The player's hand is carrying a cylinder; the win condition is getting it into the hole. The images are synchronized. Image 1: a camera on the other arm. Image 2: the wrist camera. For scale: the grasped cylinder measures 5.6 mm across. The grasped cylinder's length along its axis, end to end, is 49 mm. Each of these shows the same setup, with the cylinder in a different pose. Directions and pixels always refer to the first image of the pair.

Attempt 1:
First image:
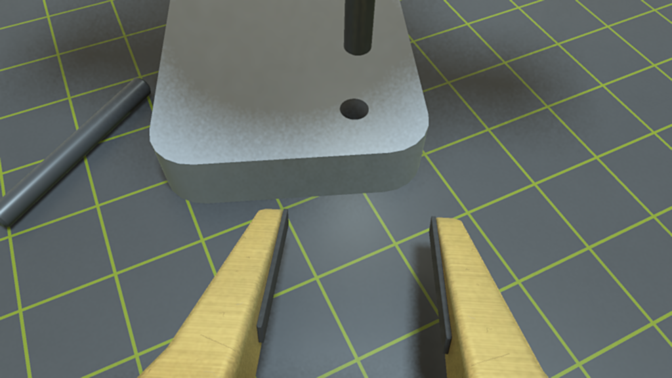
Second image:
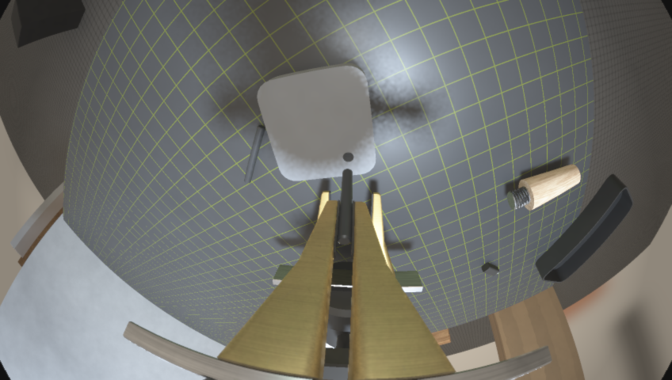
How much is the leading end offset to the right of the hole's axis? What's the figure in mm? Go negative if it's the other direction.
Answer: 0
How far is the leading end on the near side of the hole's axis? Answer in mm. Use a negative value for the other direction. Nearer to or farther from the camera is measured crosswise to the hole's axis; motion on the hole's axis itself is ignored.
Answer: 0
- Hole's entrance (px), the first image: (354, 109)
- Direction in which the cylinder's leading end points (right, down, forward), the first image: [-0.01, 0.57, 0.82]

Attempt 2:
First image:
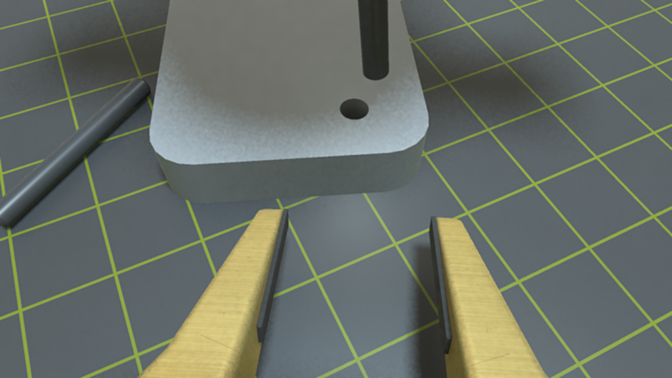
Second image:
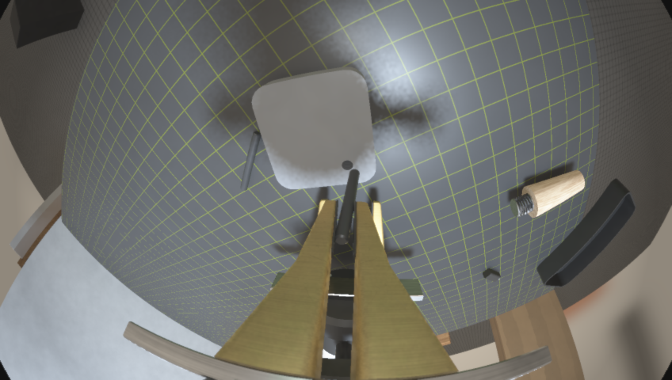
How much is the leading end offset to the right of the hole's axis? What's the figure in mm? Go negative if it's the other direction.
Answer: 4
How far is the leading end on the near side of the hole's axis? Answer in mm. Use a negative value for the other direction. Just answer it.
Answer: -1
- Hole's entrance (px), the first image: (354, 109)
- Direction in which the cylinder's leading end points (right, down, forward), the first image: [0.09, 0.58, 0.81]
